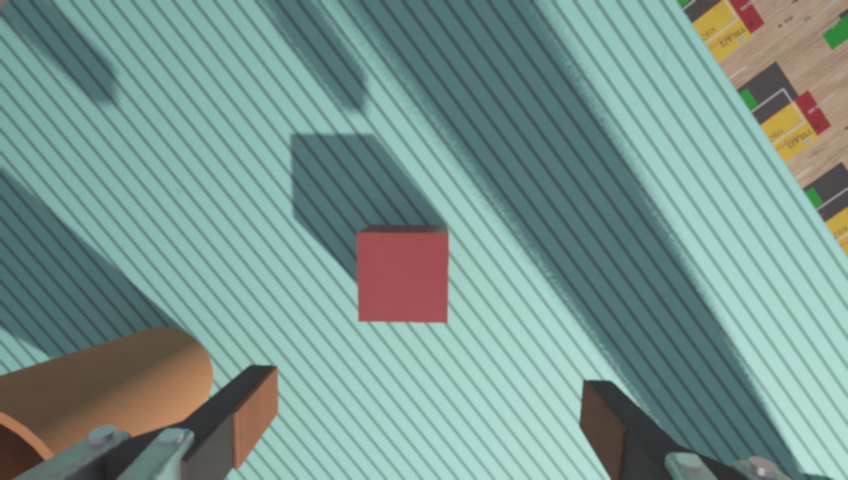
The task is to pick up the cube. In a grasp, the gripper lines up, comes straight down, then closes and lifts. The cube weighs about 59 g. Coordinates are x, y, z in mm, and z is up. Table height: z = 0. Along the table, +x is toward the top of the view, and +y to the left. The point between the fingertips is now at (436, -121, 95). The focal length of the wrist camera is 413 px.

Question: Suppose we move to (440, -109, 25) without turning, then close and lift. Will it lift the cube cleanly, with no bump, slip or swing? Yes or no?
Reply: Yes

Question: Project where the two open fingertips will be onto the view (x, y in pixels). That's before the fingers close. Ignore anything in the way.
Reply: (308, 312) and (505, 320)
